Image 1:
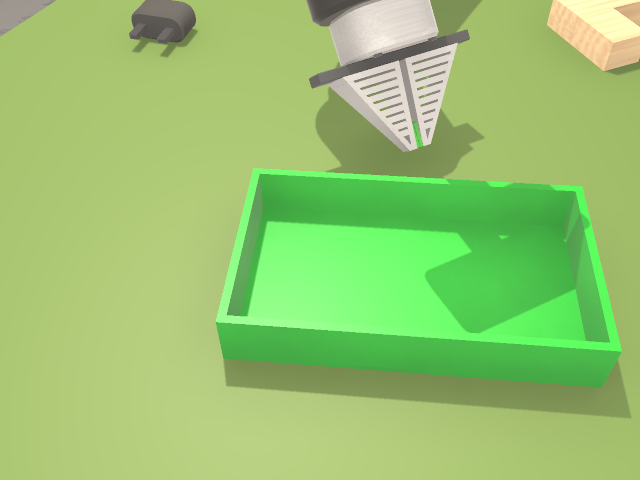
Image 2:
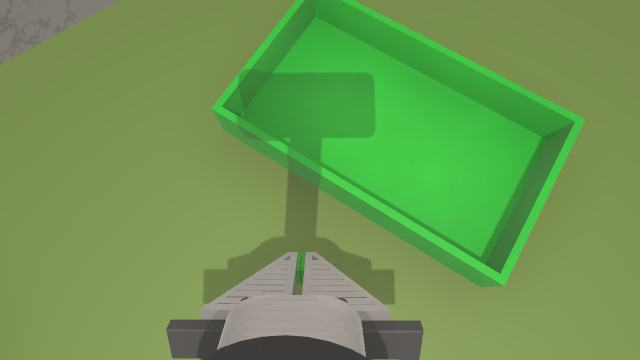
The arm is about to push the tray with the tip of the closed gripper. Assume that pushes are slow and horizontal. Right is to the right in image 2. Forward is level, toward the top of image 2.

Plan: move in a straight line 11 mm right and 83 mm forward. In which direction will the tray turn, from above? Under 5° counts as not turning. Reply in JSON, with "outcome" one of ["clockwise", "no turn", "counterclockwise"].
{"outcome": "clockwise"}

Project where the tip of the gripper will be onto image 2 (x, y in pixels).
[323, 110]

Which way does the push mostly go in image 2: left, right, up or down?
up

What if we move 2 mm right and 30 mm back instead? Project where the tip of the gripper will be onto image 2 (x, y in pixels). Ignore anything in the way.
[306, 320]

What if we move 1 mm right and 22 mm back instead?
[304, 305]

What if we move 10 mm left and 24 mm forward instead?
[283, 211]

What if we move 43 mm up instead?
[296, 249]

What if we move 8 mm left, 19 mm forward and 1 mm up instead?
[287, 221]
